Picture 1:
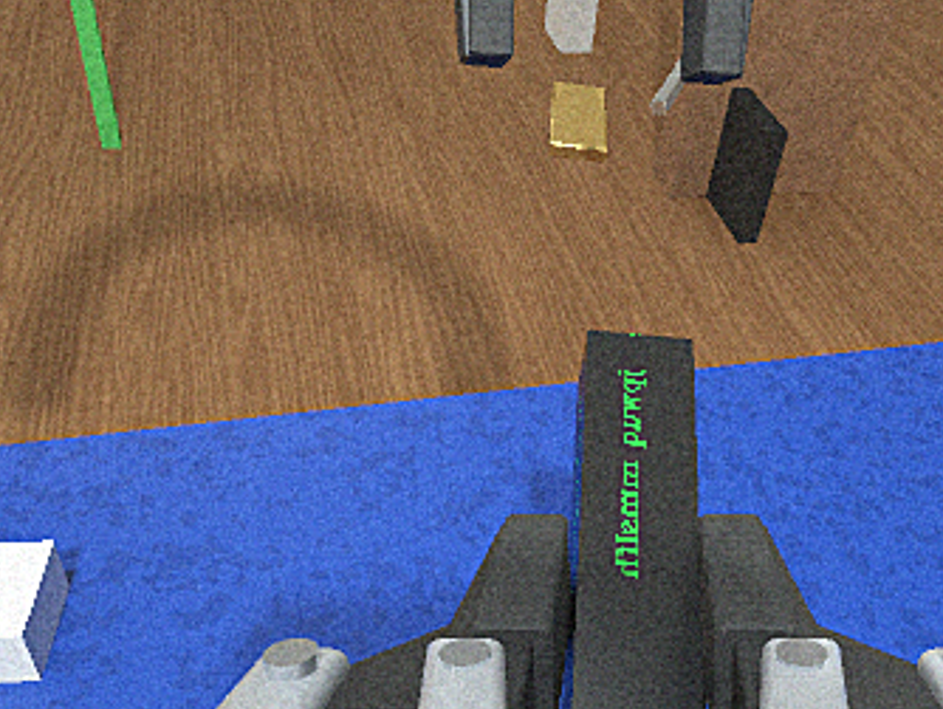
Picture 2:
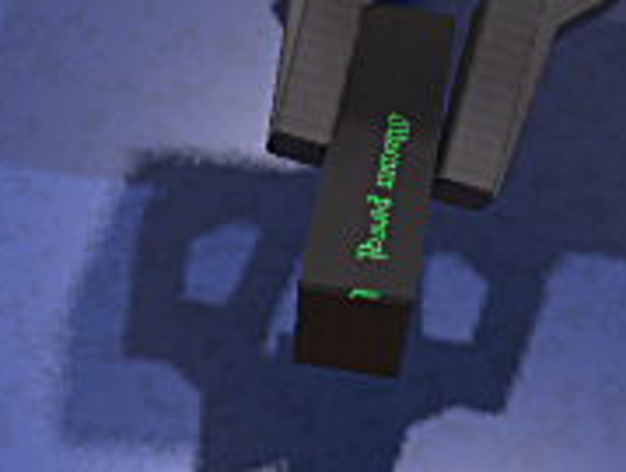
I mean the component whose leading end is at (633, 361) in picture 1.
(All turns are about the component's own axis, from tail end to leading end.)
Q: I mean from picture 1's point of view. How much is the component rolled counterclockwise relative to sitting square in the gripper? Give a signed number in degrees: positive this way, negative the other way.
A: -8
